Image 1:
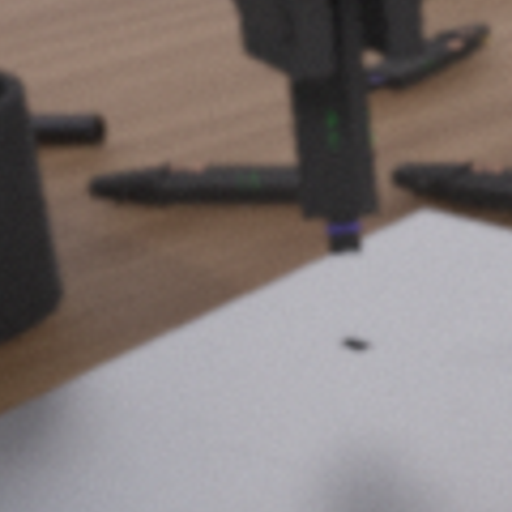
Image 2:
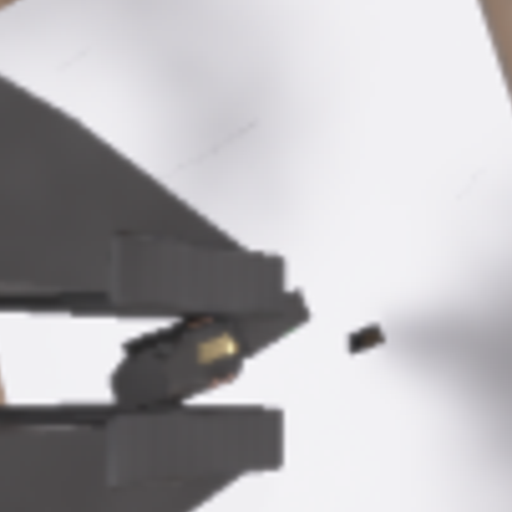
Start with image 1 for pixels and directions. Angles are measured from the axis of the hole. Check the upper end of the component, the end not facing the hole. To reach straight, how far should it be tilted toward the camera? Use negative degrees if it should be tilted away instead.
19°
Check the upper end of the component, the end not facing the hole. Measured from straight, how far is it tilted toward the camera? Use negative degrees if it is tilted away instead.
-19°
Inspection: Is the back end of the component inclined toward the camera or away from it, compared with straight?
The back end is inclined 19° away from the camera.
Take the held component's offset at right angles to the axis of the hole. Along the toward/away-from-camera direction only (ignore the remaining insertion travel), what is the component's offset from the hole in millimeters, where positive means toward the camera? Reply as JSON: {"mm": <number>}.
{"mm": 5}
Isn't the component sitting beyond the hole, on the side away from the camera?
No
